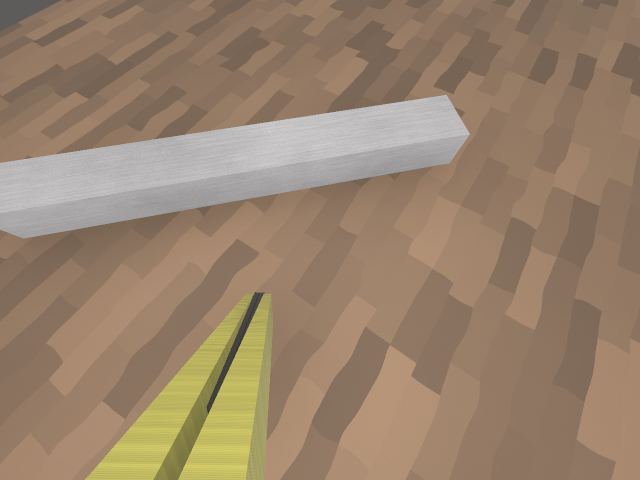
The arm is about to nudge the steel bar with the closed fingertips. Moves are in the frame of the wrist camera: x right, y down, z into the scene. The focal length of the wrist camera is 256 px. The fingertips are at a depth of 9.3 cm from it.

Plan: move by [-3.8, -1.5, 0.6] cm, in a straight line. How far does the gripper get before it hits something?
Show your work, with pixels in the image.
Path of the gripper's tip: [260, 304] to [167, 261]
Height above the table: 0.9 cm to 0.9 cm
Nothing is in the way.
Answer: All the way

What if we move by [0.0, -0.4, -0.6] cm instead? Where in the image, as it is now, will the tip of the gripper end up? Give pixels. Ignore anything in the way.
[256, 298]
